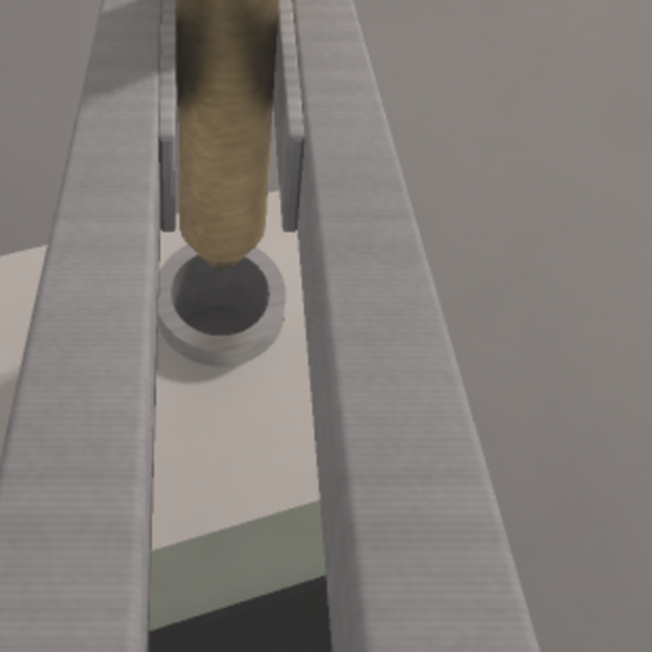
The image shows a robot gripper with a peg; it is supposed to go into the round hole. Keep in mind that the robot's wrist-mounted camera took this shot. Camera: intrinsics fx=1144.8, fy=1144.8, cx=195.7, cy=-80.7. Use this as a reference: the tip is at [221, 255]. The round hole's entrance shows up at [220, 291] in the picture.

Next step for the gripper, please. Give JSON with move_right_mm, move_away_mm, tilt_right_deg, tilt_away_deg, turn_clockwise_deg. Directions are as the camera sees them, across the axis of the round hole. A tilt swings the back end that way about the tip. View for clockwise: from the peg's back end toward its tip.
{"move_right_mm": -0.1, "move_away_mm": 0.5, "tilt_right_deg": 0, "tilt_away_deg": -1, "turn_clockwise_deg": 0}
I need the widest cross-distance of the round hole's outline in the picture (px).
99 px
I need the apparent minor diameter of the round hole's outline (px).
85 px
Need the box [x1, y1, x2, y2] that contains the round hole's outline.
[171, 250, 269, 335]
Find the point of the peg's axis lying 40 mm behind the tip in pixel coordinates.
[226, 32]
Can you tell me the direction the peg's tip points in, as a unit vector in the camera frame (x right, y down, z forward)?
[0.00, 0.80, 0.60]
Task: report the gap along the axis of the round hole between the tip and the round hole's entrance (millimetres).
8.9 mm
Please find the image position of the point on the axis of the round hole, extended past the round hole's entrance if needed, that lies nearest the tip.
[221, 251]
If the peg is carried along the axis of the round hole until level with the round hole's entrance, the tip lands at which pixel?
[220, 294]
